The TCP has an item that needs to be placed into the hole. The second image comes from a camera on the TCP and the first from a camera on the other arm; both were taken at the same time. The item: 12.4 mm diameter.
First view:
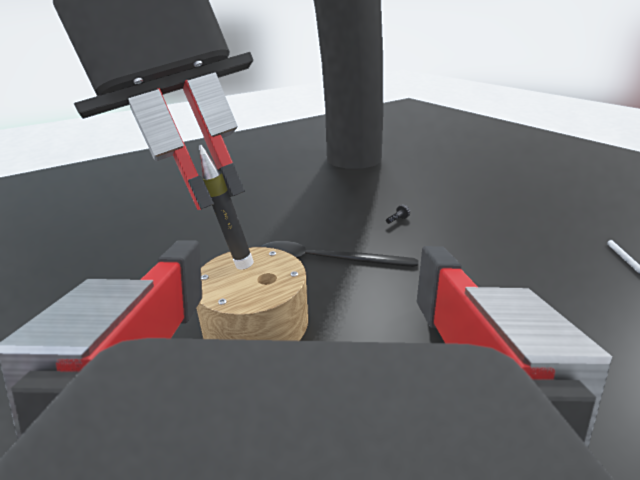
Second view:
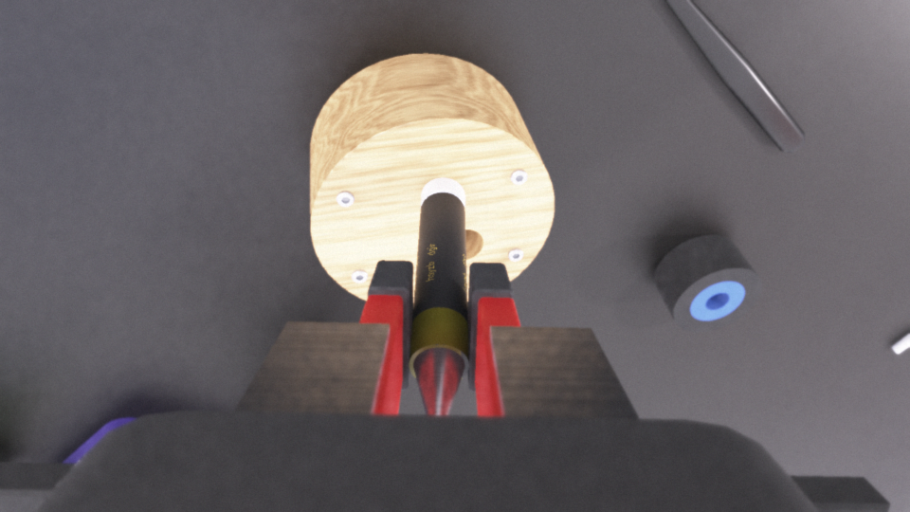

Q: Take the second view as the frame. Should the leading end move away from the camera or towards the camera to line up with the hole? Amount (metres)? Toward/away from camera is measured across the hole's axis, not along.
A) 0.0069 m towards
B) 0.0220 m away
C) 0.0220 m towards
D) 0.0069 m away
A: B

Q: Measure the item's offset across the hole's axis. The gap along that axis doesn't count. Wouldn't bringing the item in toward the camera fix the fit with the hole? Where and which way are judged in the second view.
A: No

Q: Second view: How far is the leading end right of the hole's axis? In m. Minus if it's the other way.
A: -0.0021

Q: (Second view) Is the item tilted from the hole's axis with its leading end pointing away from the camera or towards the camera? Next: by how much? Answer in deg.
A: away, 7 degrees

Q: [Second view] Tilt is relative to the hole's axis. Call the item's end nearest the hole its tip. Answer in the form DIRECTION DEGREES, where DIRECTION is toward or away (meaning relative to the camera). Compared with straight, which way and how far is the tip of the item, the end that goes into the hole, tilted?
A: away 7
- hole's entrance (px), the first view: [267, 278]
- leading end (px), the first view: [245, 265]
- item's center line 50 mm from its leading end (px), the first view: [220, 200]
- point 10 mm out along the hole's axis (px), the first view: [265, 266]
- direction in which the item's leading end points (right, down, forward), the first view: [0.21, 0.84, 0.51]
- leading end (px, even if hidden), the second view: [443, 194]
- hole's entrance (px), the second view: [463, 245]
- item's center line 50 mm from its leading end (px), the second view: [440, 311]
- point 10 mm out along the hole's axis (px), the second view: [469, 266]
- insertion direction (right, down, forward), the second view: [-0.17, -0.66, 0.73]
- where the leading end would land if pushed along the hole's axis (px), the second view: [442, 192]
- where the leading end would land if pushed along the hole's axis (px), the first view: [245, 266]
